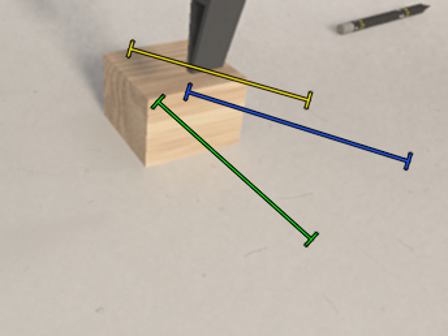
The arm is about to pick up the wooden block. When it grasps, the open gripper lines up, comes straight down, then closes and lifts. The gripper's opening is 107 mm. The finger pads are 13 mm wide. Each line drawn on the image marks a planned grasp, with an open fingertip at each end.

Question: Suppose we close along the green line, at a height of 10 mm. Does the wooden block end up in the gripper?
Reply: No.
